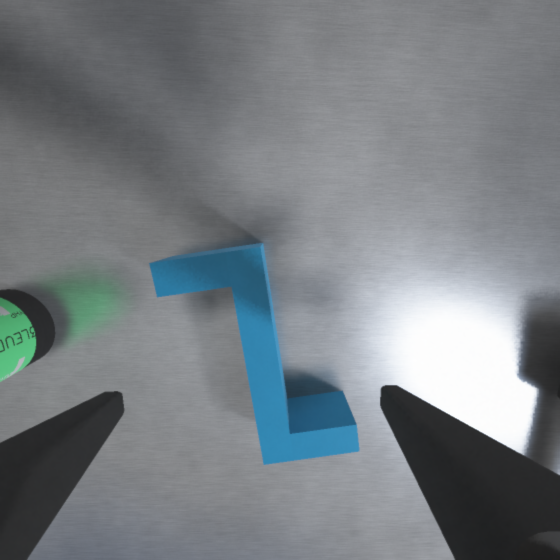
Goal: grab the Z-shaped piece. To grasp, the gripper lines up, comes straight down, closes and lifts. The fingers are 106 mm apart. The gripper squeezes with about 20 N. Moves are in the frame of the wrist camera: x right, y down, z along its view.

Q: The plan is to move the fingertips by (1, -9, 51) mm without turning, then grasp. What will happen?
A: It's held firmly, and lifts cleanly.

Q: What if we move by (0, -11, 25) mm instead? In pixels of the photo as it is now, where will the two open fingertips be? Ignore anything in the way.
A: (150, 359) and (363, 354)

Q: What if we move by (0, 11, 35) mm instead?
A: (159, 393) and (357, 389)

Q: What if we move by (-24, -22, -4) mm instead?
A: (57, 351) and (323, 345)

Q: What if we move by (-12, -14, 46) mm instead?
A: (147, 343) and (332, 339)

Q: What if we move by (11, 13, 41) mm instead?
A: (183, 394) and (374, 390)

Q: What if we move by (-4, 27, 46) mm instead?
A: (161, 415) and (345, 410)

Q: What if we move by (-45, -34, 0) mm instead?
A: (14, 320) and (272, 315)
